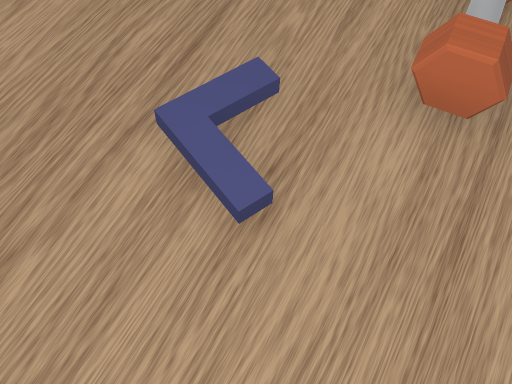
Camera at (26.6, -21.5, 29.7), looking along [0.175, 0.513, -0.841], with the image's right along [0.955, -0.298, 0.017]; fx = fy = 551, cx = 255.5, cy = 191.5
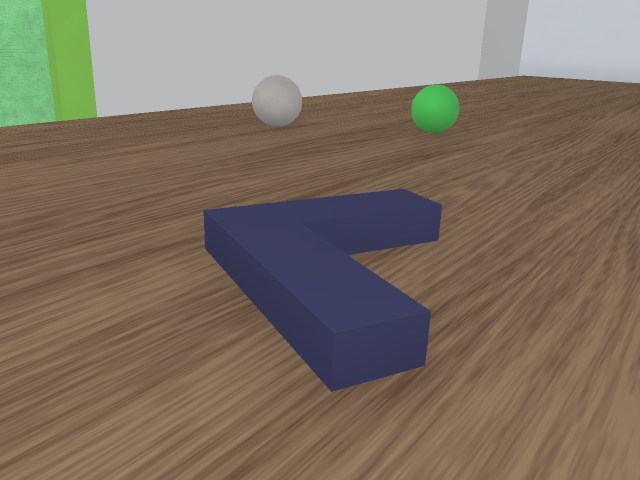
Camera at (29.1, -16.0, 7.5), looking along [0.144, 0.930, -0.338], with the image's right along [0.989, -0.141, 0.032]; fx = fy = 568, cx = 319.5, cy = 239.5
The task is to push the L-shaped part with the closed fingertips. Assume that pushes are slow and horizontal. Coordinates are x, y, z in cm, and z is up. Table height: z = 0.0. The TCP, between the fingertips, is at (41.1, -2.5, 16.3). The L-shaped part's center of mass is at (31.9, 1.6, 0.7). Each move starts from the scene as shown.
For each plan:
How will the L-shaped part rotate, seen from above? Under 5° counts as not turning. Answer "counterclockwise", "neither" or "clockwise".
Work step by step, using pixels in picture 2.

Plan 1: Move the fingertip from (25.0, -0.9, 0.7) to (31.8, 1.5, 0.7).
Center of mass: (321, 250)
Path: (90, 287) to (319, 251)
The line of the push goes through the center of mass.
That leaves almost no lever to turn it.
Answer: neither

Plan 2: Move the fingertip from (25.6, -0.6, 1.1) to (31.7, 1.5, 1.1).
Center of mass: (321, 250)
Path: (112, 271) to (316, 242)
The line of the push goes through the center of mass.
That leaves almost no lever to turn it.
Answer: neither

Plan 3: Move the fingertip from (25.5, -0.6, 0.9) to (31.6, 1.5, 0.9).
Center of mass: (321, 250)
Path: (111, 276) to (314, 246)
The line of the push goes through the center of mass.
That leaves almost no lever to turn it.
Answer: neither

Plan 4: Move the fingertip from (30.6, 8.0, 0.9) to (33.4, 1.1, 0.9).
Center of mass: (321, 250)
Path: (271, 194) to (370, 249)
Looking along the push, its line passes 1.3 cm left of the center of mass.
Pushing on the left turns it clockwise.
Answer: clockwise

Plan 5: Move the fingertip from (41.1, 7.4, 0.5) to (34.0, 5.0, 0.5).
Center of mass: (321, 250)
Path: (502, 204) to (362, 223)
Looking along the push, its line passes 2.5 cm right of the center of mass.
Pushing on the right turns it counterclockwise.
Answer: counterclockwise

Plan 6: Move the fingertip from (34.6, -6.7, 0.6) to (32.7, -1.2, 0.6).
Center of mass: (321, 250)
Path: (509, 396) to (363, 288)
Looking along the push, its line passes 0.1 cm left of the center of mass.
That leaves almost no lever to turn it.
Answer: neither
